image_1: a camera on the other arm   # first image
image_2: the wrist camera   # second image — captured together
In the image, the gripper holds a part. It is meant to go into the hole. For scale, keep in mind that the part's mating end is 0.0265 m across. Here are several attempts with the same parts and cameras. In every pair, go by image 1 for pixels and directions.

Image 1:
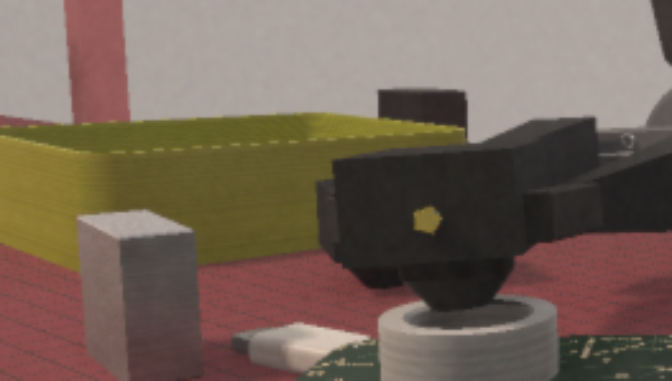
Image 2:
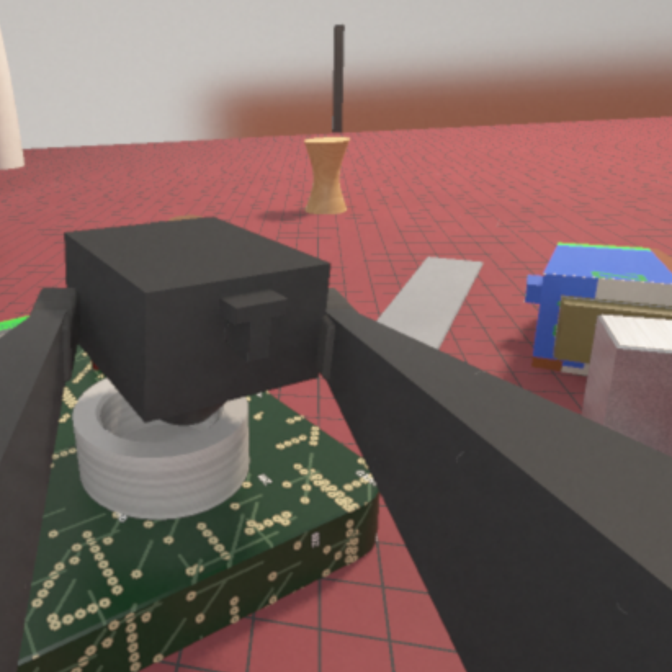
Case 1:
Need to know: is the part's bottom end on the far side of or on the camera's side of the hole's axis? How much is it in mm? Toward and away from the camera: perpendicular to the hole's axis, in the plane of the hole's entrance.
Far side, 6 mm
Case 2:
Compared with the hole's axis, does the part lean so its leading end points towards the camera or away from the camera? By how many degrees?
Towards, 3.5°

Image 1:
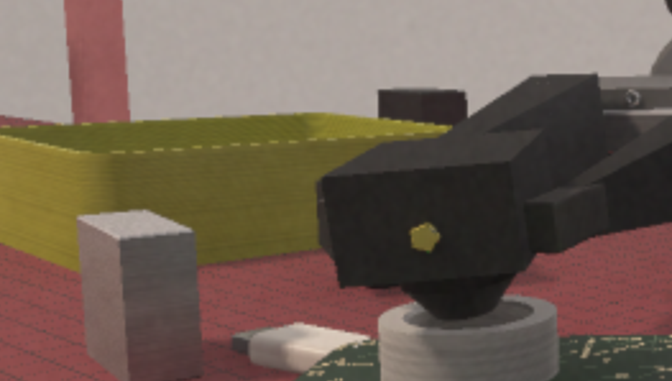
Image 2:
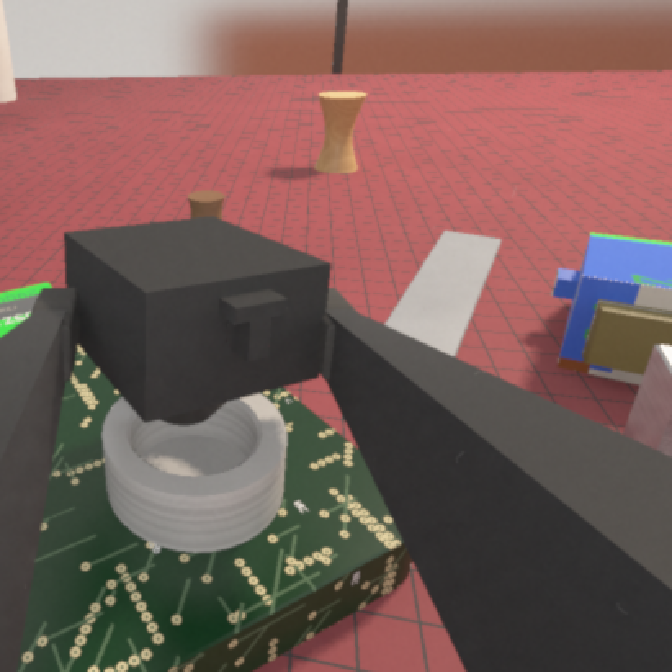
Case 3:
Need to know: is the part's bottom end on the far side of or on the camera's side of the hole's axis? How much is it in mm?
Camera's side, 5 mm
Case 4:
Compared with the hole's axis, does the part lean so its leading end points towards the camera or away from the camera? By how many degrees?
Away, 2.9°

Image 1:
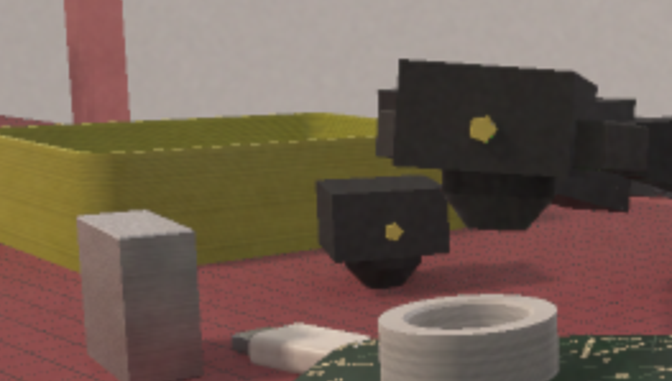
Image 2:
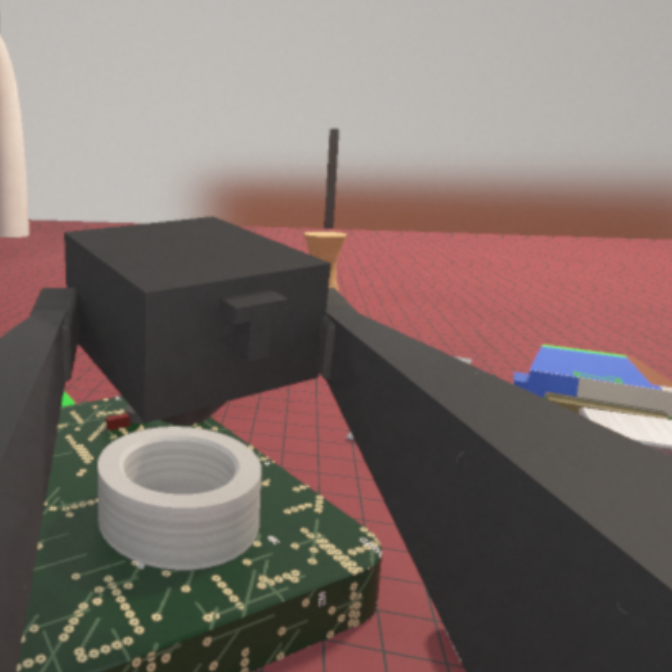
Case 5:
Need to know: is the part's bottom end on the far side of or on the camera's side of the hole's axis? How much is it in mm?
Far side, 8 mm
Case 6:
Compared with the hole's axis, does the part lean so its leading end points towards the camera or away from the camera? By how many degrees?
Towards, 6.6°

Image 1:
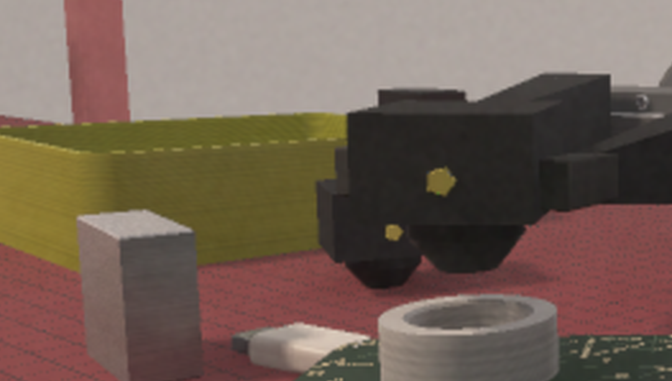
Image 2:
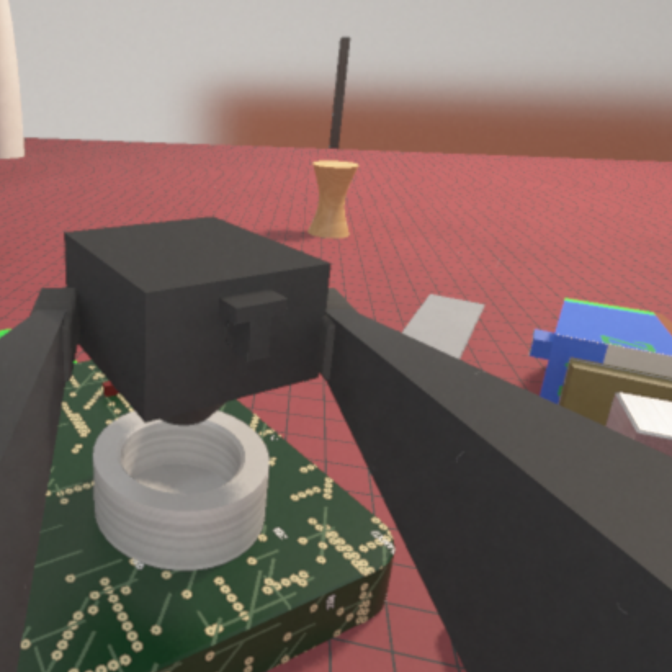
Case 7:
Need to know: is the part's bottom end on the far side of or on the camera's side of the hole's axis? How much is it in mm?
0 mm
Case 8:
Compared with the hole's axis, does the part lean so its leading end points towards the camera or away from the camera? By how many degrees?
0.0°

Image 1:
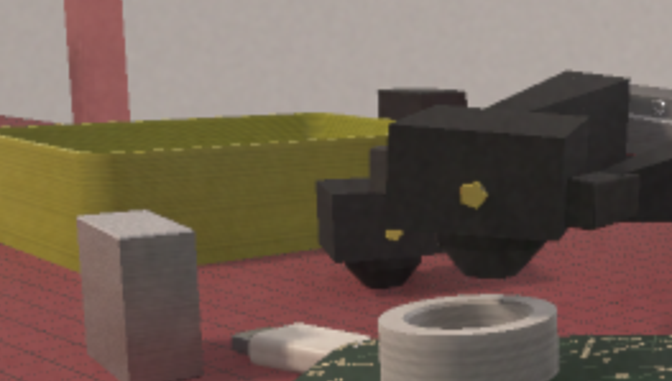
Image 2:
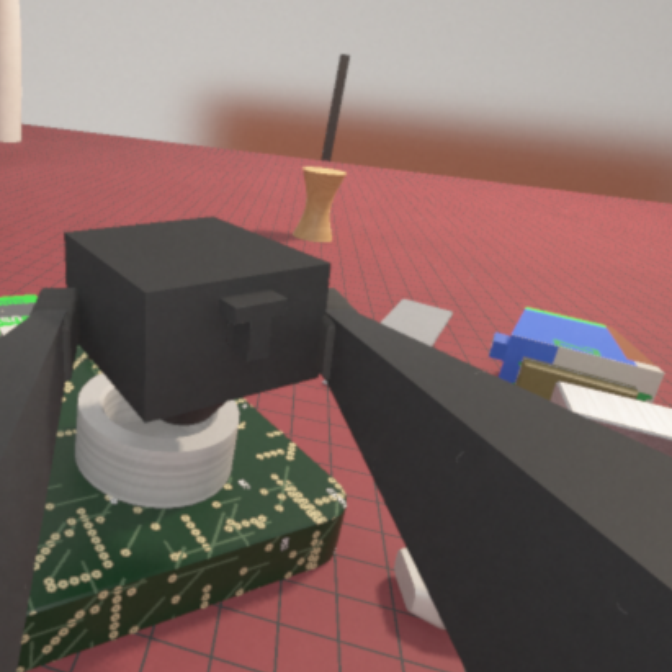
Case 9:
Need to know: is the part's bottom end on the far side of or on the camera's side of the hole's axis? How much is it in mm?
Far side, 13 mm
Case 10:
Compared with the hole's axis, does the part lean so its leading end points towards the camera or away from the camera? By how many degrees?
Away, 3.0°

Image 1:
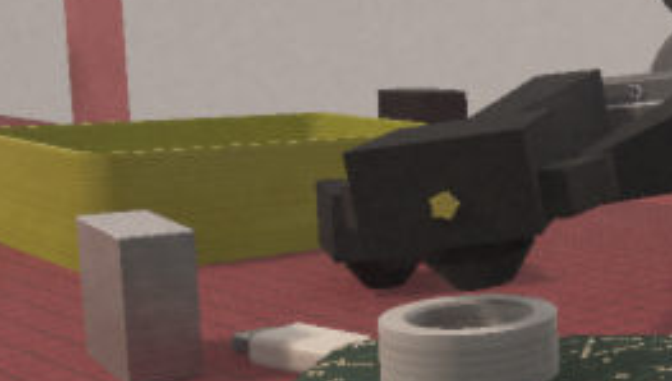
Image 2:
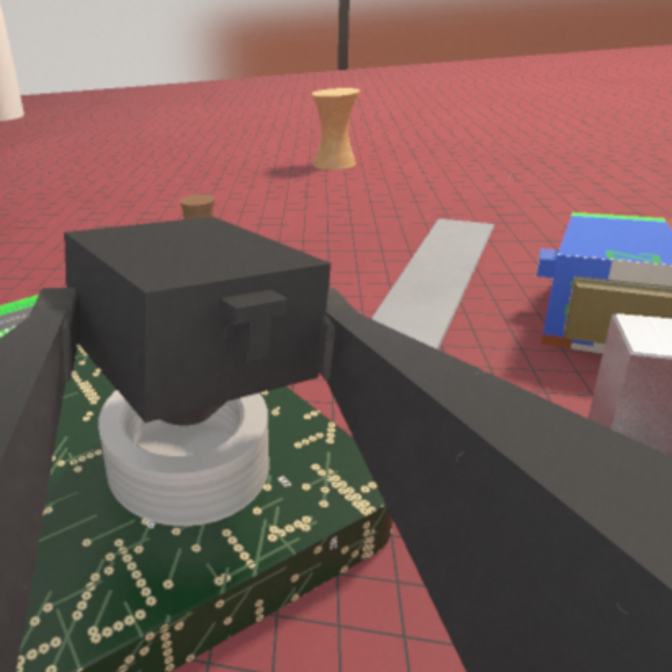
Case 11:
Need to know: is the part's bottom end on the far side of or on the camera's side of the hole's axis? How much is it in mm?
Far side, 5 mm
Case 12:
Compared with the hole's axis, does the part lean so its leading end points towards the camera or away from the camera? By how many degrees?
Away, 0.3°
